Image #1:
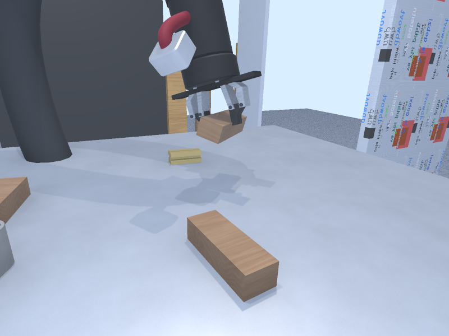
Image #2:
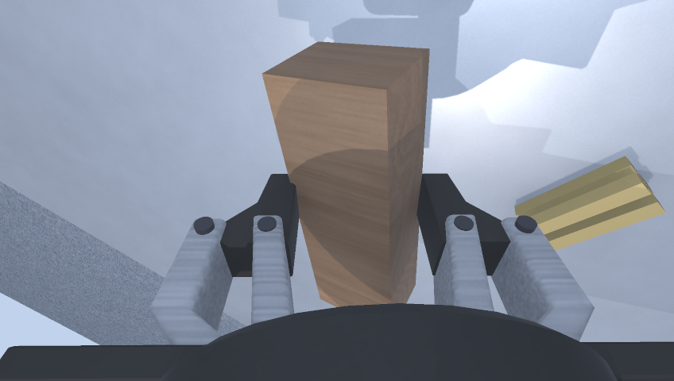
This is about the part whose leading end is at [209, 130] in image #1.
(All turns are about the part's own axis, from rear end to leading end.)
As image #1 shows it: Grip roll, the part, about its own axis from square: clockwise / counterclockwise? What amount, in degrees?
clockwise, 32°
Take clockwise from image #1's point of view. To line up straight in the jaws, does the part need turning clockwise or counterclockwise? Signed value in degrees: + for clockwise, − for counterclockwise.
-32
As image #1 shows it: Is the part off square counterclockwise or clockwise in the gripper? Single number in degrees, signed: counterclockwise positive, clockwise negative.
-32
